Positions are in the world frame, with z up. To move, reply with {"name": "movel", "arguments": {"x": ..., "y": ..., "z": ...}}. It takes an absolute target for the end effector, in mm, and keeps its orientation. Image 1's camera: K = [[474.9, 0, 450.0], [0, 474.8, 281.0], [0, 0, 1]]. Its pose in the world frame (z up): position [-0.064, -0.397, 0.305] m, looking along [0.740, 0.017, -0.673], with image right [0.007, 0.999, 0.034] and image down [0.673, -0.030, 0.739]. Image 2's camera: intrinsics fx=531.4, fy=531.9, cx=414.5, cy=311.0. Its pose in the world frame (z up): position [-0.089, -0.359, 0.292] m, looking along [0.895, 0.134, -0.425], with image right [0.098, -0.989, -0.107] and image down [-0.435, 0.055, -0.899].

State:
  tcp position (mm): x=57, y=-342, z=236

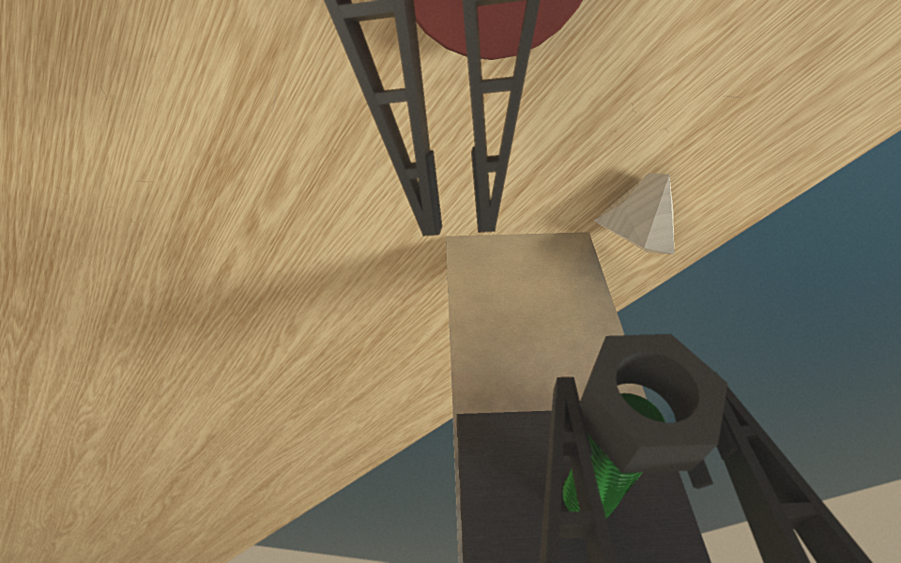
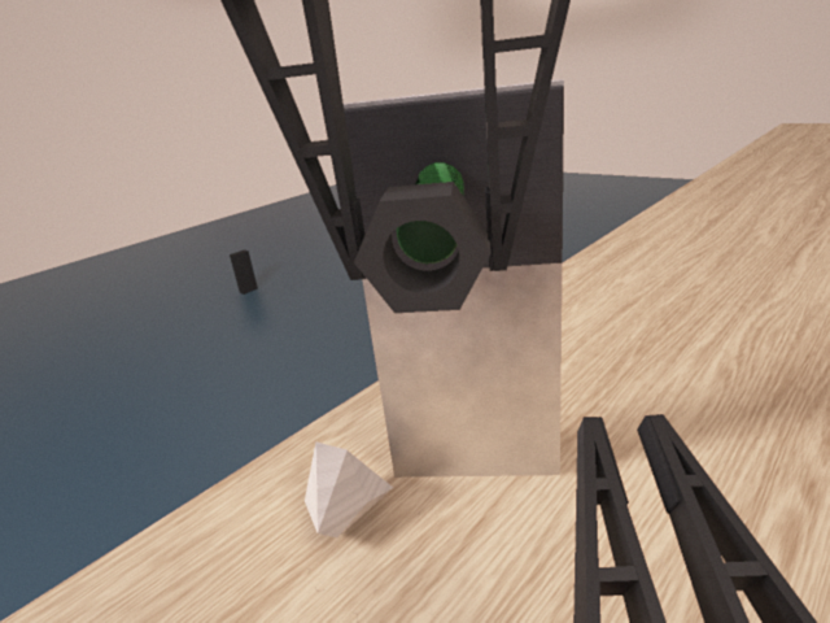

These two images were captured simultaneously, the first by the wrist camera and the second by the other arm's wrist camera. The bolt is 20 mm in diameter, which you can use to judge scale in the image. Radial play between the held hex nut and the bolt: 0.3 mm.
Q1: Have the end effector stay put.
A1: {"name": "movel", "arguments": {"x": 57, "y": -342, "z": 236}}
